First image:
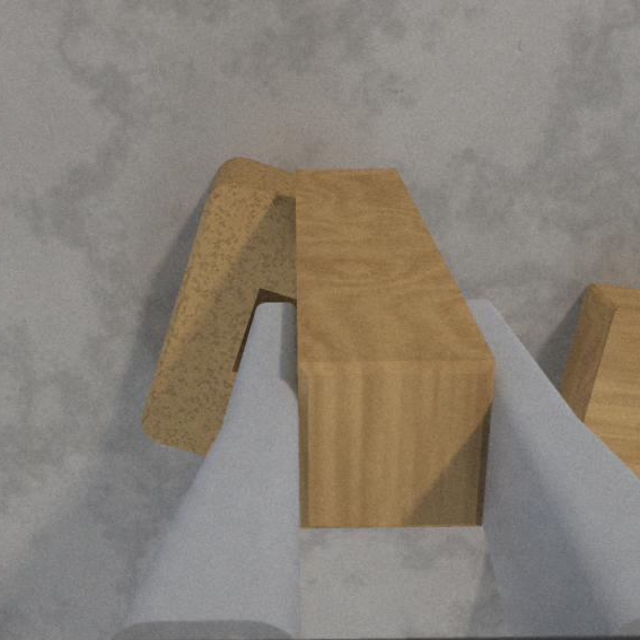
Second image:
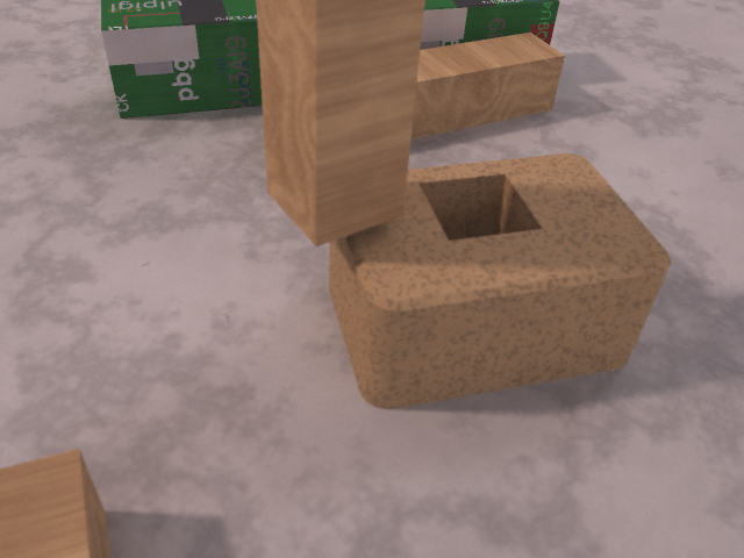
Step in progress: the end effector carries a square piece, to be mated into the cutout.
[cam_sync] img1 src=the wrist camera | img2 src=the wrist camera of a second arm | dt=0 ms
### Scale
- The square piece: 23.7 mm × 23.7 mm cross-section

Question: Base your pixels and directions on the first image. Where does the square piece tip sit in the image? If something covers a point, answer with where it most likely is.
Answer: (345, 216)
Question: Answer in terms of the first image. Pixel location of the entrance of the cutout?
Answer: (290, 343)
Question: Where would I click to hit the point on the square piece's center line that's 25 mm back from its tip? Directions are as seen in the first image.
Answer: (351, 246)
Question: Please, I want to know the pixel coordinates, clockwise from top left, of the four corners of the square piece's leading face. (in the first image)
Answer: (300, 173), (390, 172), (388, 258), (301, 259)
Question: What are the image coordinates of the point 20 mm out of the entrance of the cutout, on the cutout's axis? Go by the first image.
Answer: (290, 376)
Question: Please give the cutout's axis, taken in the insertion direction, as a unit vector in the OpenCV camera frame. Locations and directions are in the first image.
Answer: [0.00, -0.38, 0.93]
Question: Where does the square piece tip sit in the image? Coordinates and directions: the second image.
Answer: (334, 208)
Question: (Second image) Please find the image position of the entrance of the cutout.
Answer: (478, 205)
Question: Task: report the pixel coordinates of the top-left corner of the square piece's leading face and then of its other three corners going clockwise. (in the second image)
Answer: (274, 198), (348, 174), (395, 218), (318, 246)
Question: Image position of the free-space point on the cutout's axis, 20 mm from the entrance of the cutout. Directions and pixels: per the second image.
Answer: (491, 135)
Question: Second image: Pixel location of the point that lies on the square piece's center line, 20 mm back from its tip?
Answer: (335, 135)
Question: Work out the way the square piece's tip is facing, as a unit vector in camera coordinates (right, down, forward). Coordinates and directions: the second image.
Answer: [-0.05, 0.74, 0.67]
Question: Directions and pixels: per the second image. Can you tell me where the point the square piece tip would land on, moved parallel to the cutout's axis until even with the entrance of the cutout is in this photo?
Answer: (334, 217)
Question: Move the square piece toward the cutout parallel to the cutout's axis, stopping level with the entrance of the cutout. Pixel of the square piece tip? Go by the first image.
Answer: (344, 213)
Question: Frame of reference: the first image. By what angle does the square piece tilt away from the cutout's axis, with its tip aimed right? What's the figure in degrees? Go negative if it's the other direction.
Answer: 0
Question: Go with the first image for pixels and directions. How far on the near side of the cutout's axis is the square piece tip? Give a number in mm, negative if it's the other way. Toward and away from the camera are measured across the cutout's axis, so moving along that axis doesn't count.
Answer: +33.3
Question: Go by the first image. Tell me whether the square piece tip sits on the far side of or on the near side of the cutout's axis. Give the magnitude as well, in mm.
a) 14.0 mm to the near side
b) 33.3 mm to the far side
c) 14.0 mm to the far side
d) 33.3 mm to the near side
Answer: d
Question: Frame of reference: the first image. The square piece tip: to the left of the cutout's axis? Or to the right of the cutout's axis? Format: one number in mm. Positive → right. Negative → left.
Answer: +16.3
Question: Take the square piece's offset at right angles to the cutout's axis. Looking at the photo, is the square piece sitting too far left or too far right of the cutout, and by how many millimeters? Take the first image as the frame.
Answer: Too far right, 16.3 mm
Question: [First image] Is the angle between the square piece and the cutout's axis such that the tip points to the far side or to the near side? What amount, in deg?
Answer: 0°
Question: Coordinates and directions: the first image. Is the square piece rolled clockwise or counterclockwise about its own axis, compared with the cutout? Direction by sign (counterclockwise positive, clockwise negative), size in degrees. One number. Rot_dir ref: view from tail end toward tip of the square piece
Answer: +19
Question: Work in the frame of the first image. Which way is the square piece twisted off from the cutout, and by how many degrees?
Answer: Counterclockwise, 19°
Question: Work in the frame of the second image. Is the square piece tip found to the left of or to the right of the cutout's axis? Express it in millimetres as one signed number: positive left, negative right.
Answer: +35.4
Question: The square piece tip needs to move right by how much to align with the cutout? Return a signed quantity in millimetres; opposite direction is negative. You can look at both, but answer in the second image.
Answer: +35.4
